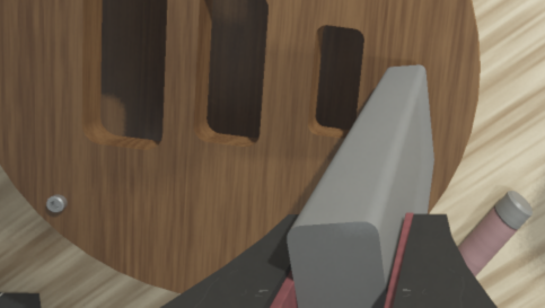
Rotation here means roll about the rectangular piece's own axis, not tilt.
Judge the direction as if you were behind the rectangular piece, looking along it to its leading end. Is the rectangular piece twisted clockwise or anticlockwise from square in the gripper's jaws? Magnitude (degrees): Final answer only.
4.0° anticlockwise

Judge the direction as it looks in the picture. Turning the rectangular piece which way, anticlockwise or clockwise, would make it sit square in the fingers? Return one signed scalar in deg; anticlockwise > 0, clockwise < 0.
-4.0

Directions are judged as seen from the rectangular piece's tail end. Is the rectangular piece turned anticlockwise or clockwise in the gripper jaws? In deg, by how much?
4.0° anticlockwise

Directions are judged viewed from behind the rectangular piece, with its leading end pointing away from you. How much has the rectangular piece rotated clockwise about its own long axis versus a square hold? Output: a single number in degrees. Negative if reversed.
-4.0
